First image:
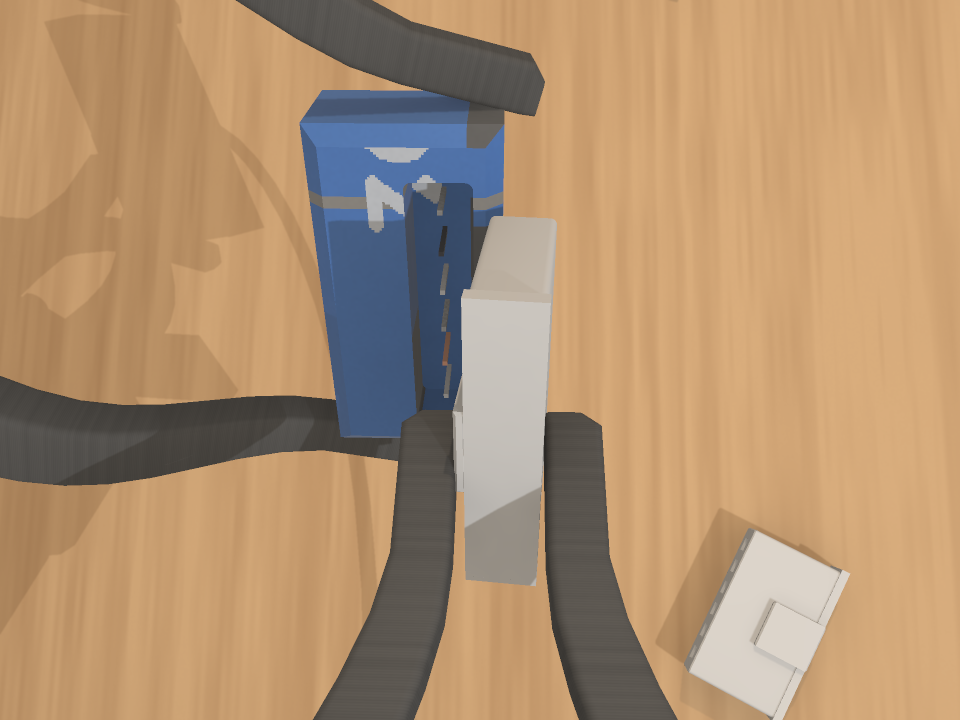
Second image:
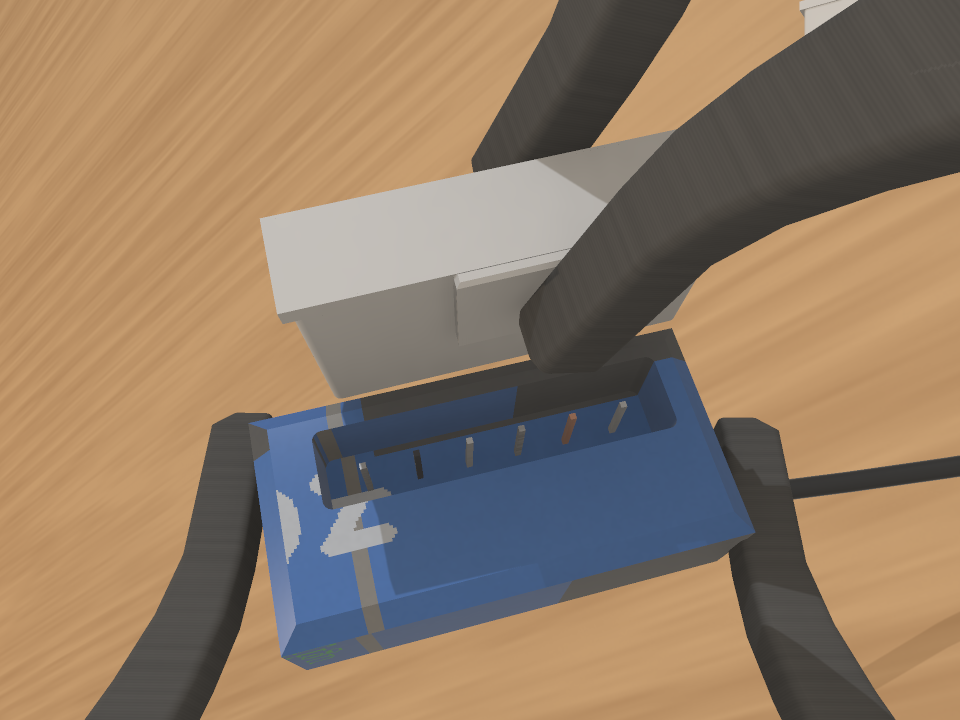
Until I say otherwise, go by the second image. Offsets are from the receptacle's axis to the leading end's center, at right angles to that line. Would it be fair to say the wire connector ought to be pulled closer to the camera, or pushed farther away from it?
pulled
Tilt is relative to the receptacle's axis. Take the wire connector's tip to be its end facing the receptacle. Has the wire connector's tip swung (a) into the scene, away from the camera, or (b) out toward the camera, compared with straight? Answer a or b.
a
